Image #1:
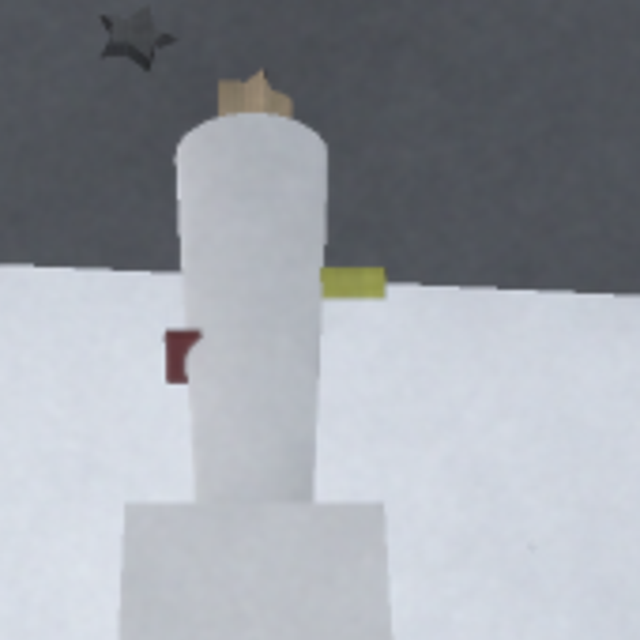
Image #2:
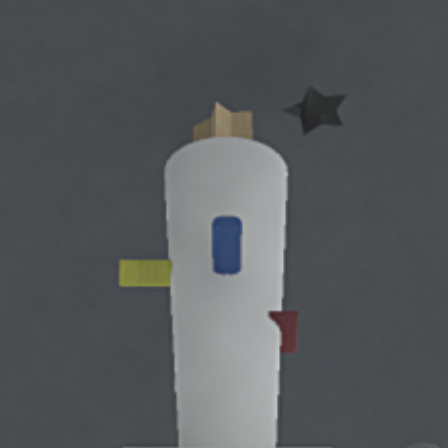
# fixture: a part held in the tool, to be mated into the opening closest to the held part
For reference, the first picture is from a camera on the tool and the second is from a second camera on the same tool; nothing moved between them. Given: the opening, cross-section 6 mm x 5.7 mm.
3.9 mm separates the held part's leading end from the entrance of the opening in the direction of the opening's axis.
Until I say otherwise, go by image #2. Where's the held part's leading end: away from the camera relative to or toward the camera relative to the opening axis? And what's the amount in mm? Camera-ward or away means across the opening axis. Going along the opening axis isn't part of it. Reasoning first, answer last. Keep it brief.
Image #2: leading end at (225, 124), opening at (317, 110)
Image #1: leading end at (251, 97), opening at (134, 38)
Let g be the gap along the axis, d the offset away from image #2's camera, and s the offset to the right in image #2
s ≈ -8.1 mm
In image #2 it looks 0.2 mm out along the axis: 0.66 g + 0.75 d + 0.03 s = 0.2
In image #1 it looks 3.0 mm out along the axis: 0.61 g - 0.77 d + 0.18 s = 3.0
Solving: g = 3.8 mm, d = -2.8 mm
Final answer: Toward, 2.8 mm
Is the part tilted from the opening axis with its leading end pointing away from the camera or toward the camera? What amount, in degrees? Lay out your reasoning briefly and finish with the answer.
If it were straight, the part would be seen about 41° from end-on
It's seen about 40° from end-on
Its tail end leans 41 - 40 = 1° toward the camera, so its leading end points away from the camera
Final answer: Away, 1°
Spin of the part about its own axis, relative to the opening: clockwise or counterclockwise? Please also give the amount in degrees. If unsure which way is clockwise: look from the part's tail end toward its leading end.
Counterclockwise, 2°
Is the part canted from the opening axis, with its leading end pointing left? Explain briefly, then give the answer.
Leading end at (225, 124)
30 mm back along its center line: (227, 389)
If it were straight, that would be at (240, 394)
The difference has a component of 12.5 px left
At about 13.56 px/mm, that's 12.5 / 13.56 = 0.9 mm
Its tail end leans asin(0.9 / 30) = 2° that way, so its leading end points right
Final answer: No
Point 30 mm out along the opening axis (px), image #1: (99, 347)
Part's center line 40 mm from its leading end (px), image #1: (254, 565)
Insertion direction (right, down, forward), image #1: [0.03, -0.75, 0.66]
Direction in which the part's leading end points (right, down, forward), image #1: [0.00, -0.76, 0.65]
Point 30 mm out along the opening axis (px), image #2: (346, 367)
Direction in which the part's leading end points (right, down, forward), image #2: [0.00, -0.76, 0.65]
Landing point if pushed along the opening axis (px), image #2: (224, 95)
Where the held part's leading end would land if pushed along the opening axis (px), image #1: (253, 62)
